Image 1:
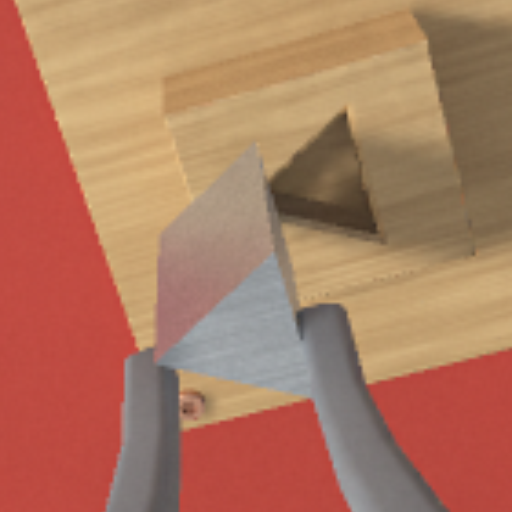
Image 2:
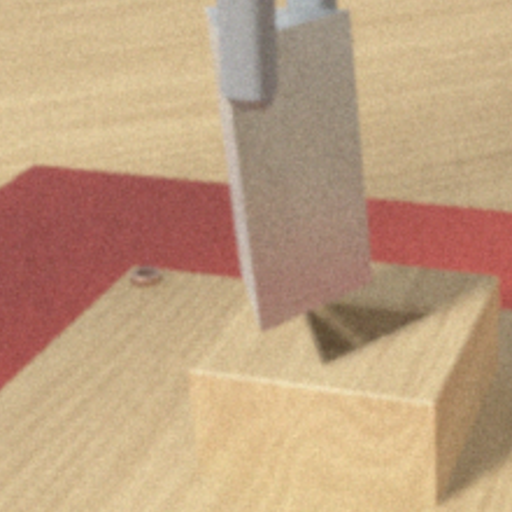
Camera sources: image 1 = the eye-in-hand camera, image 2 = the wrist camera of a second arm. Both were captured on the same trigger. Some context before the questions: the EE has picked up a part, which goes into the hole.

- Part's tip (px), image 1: [235, 214]
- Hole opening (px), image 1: [323, 187]
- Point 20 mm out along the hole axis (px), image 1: [340, 245]
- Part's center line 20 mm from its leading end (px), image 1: [241, 271]
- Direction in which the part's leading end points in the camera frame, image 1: [0.02, -0.36, 0.93]
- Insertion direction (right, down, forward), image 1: [0.01, -0.40, 0.92]
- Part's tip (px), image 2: [292, 295]
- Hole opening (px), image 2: [353, 319]
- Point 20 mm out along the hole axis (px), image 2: [348, 198]
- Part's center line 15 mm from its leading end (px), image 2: [280, 196]
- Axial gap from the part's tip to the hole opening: 10 mm
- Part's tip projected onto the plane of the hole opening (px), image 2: [296, 358]
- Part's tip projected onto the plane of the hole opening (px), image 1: [232, 185]

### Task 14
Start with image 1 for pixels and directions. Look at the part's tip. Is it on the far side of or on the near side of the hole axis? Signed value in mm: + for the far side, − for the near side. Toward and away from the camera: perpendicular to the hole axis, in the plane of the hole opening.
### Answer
-3

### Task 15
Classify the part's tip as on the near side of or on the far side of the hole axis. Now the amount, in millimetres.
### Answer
3 mm to the near side

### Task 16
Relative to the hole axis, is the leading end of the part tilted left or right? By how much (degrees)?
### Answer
0°

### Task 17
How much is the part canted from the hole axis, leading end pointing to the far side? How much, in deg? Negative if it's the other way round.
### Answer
+3

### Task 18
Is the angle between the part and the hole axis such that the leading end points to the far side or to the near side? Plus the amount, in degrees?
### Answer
3° to the far side

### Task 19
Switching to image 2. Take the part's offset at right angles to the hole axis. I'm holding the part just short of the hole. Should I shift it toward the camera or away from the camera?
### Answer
I should shift it away from the camera.

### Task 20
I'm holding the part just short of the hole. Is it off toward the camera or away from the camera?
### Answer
It's off toward the camera.
